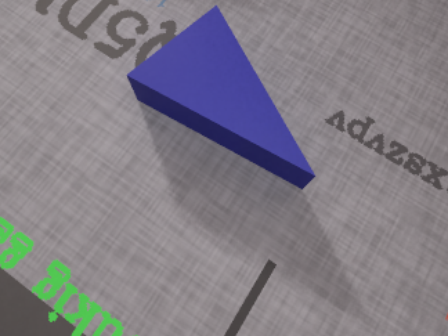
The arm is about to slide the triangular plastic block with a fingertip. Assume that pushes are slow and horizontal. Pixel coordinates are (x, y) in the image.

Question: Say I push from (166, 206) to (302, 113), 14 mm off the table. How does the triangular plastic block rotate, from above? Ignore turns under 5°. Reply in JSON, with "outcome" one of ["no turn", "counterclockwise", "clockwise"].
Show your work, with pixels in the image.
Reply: In the image, it goes mostly right.
The center of mass is at (216, 93).
The push's line passes below the center of mass.
Pushing right, below the center of mass, turns it counterclockwise.
Answer: {"outcome": "counterclockwise"}
